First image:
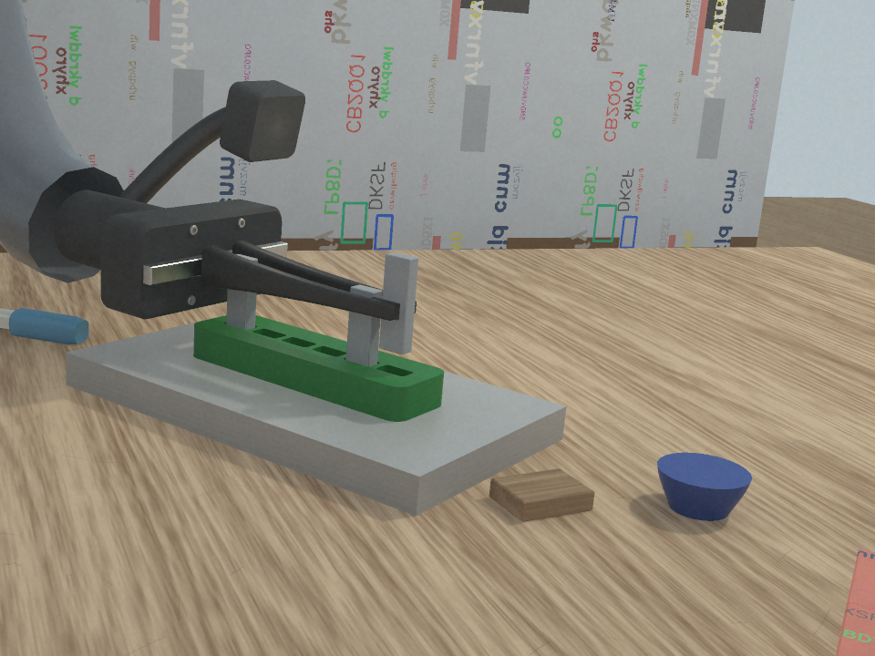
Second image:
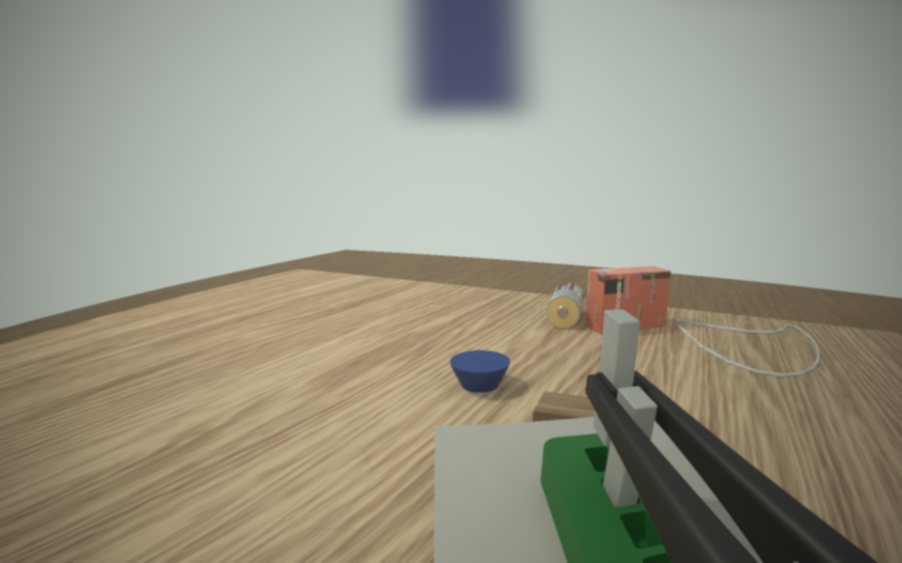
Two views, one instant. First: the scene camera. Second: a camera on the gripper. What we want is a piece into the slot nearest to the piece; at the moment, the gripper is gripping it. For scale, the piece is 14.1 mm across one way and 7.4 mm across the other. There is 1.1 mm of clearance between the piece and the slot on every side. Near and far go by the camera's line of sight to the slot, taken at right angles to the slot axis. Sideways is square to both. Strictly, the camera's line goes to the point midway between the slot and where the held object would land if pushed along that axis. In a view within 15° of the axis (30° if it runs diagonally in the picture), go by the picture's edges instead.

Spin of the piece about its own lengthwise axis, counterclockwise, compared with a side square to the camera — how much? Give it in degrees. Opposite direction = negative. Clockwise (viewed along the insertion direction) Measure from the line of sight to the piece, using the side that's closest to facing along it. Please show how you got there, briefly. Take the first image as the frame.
Across its leading end, its midline runs from [383, 347] to [406, 353]
Square to the camera, that would run from [380, 349] to [409, 351]
So it's rolled about 36° clockwise
=> -36

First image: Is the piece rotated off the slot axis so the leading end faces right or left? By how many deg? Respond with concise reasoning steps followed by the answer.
Leading end at [395, 350]
30 mm back along its center line: [399, 287]
If it were straight, that would be at [399, 287]
The difference has a component of 0.3 px left
At about 2.18 px/mm, that's 0.3 / 2.18 = 0.1 mm
Its rear end leans asin(0.1 / 30) = 0° that way
=> 0°

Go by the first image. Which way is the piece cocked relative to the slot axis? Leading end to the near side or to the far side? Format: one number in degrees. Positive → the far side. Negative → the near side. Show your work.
If it were straight, the piece would be seen about 73° from end-on
It's seen about 74° from end-on
Its rear end leans 74 - 73 = 1° to the far side, so its leading end points to the near side
=> -1
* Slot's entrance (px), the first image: [394, 370]
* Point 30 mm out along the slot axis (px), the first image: [399, 309]
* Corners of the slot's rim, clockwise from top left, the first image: [374, 368], [387, 364], [414, 372], [402, 376]
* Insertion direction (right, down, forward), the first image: [-0.08, 0.96, 0.26]
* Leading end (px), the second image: [607, 435]
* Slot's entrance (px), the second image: [601, 458]
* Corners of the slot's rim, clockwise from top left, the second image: [583, 448], [606, 445], [621, 469], [596, 472]
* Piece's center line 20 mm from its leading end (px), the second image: [614, 385]
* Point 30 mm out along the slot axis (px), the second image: [612, 386]
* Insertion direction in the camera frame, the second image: [0.02, 0.98, 0.22]
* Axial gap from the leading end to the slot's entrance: 10.2 mm
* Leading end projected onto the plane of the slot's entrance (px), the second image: [604, 458]
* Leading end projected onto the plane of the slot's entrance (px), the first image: [393, 371]
